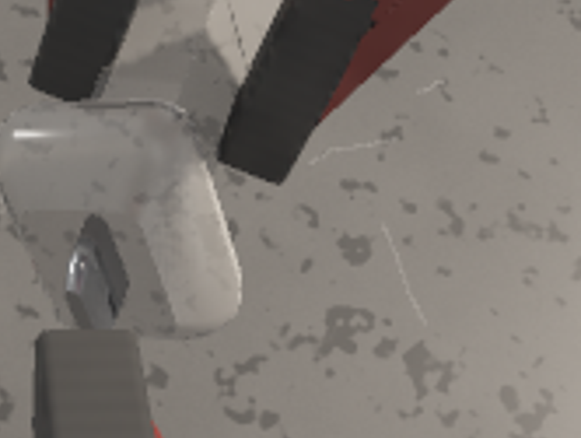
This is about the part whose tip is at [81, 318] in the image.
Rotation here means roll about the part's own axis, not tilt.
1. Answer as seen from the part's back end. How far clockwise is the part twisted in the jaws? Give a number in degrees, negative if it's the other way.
31.8
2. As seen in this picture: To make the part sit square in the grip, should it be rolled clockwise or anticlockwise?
Clockwise
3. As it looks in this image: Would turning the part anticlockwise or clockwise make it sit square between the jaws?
Clockwise
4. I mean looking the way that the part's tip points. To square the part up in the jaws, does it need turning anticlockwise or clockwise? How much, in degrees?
31.8° anticlockwise
